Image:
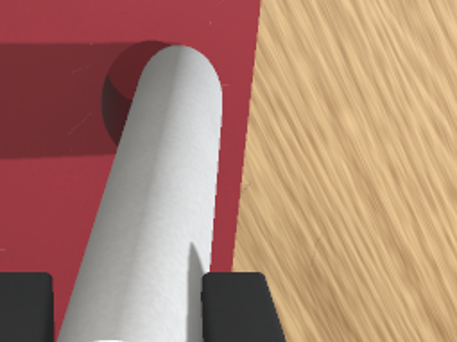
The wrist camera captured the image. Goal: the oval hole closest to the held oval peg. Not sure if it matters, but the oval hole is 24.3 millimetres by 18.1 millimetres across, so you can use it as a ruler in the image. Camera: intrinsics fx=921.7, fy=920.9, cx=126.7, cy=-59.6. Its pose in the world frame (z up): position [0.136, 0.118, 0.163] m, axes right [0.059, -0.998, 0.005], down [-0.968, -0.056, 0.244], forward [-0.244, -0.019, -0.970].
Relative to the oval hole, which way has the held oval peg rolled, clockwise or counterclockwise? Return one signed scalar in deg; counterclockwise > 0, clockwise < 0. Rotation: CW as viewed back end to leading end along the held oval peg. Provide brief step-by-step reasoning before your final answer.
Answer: Across its leading end, its midline runs from [139, 98] to [219, 102]
Matched to the oval hole, that would run from [139, 96] to [219, 105]
So it's rolled about 4° counterclockwise
So: 4
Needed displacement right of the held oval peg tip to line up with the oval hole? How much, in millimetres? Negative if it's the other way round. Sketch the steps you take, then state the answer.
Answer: Leading end at [179, 100], oval hole at [149, 100]
Gap along the axis ≈ 1.2 mm
Pushed straight in, it lands at [179, 98]
Its miss has a component of 30.0 px right
Scale that way ≈ 5.32 px/mm
Offset = 30.0 / 5.32 = 5.6 mm
So: -5.6
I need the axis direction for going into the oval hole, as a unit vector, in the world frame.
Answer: [0.00, 0.00, -1.00]
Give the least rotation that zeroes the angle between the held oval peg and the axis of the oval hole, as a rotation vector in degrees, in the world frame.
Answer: [8, 0, 0]
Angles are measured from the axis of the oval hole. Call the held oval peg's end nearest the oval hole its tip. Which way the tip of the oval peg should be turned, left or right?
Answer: It should be turned to the left.
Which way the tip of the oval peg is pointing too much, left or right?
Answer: It points too much to the right.
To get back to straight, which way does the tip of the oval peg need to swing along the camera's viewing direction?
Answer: Toward the camera
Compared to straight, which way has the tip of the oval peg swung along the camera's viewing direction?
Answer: Away from the camera
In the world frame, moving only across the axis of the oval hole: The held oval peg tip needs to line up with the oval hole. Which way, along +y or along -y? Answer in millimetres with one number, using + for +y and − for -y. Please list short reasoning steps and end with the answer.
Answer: Move right ≈ -5.6 mm, along [0.17, -0.99, 0.00]
Move farther from the camera ≈ -0.1 mm, along [-0.99, -0.17, 0.00]
y: -5.6 × -0.99 + -0.1 × -0.17 = 5.6 mm
So: 5.6
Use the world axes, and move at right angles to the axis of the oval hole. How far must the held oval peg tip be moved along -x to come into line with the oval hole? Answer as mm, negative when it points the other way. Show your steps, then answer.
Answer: Move right ≈ -5.6 mm, along [0.17, -0.99, 0.00]
Move farther from the camera ≈ -0.1 mm, along [-0.99, -0.17, 0.00]
x: -5.6 × 0.17 + -0.1 × -0.99 = -0.9 mm
So: 0.9
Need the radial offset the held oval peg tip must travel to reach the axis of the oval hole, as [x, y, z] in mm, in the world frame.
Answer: [-0.9, 5.6, 0.0]
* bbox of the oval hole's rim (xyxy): [101, 40, 197, 159]
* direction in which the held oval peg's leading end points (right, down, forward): [0.13, -0.23, 0.96]
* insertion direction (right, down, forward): [0.00, -0.24, 0.97]
